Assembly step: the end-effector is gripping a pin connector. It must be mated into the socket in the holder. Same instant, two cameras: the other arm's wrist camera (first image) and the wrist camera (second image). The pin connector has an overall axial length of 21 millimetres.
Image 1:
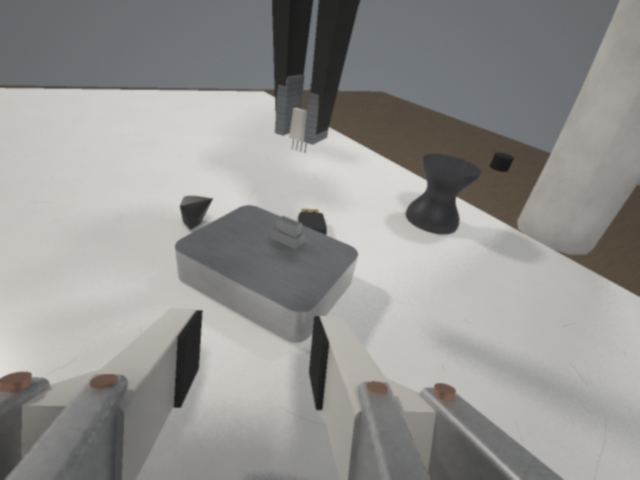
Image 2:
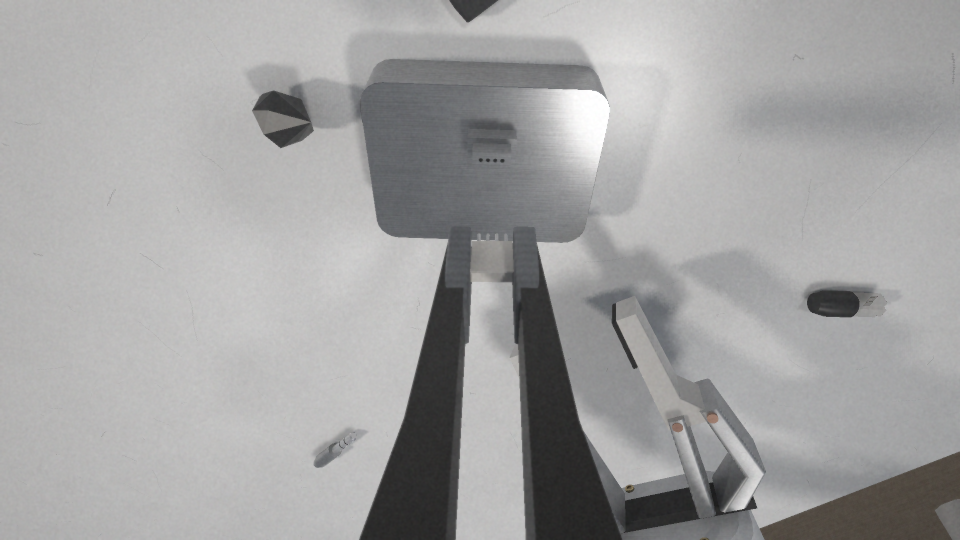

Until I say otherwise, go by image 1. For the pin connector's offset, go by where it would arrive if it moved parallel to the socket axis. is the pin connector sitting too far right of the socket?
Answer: yes
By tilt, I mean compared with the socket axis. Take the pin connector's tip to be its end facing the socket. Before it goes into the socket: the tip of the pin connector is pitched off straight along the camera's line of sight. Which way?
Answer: Toward the lens
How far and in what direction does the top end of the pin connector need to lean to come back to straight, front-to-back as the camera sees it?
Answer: 6° toward the camera
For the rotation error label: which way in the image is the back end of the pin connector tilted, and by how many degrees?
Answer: Right, 3°
